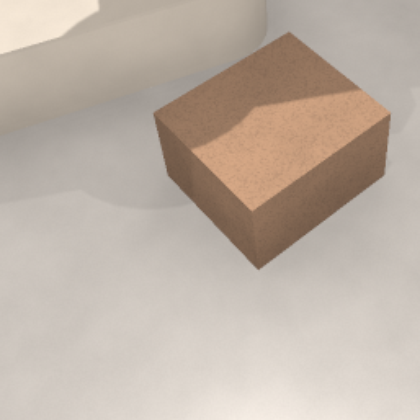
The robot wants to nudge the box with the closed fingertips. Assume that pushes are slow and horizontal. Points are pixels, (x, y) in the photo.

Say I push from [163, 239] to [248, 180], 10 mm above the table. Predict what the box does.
It slides along with almost no turn.
